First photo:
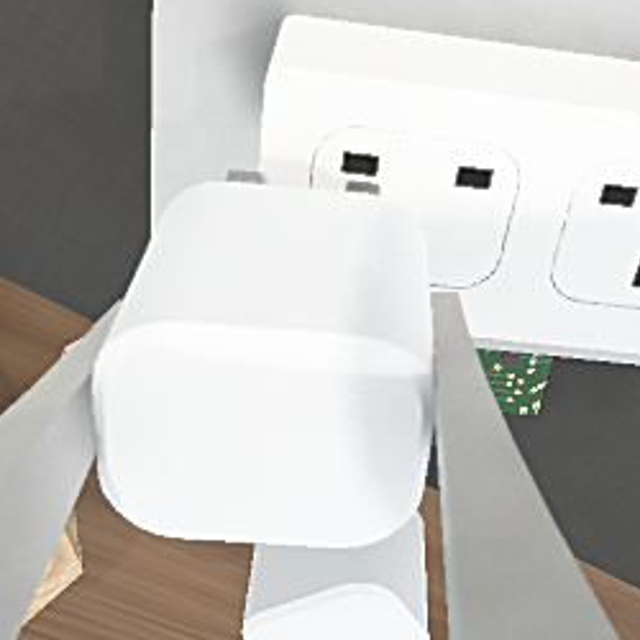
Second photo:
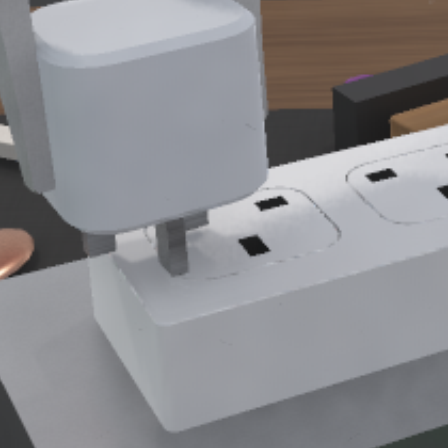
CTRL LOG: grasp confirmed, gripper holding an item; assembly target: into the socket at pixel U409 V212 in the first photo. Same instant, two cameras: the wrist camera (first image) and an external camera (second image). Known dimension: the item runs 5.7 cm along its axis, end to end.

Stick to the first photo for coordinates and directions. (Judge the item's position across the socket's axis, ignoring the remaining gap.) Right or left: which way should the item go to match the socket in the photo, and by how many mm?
Right, 21 mm
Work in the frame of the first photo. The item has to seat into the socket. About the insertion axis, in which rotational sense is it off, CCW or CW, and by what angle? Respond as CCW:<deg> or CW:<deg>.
CCW:2.2
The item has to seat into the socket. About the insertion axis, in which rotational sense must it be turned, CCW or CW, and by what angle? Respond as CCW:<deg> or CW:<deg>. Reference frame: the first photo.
CW:2.2
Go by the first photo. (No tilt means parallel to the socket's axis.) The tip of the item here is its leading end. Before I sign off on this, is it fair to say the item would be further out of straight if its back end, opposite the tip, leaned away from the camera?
No
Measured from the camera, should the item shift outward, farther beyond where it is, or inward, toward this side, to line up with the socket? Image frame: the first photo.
Inward
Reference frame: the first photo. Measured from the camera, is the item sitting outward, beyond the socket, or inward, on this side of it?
Outward
